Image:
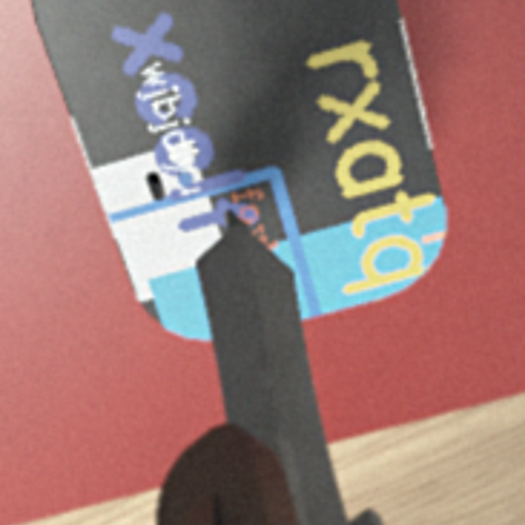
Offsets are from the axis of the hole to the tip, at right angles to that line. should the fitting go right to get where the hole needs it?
no

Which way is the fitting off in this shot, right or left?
It's off to the right.

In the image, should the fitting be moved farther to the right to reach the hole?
No

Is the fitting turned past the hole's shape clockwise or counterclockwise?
counterclockwise

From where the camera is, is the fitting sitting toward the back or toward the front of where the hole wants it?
back

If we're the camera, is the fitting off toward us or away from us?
away from us

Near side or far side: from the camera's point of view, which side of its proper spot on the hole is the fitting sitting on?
Far side

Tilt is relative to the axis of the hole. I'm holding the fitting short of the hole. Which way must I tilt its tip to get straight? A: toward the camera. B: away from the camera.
A
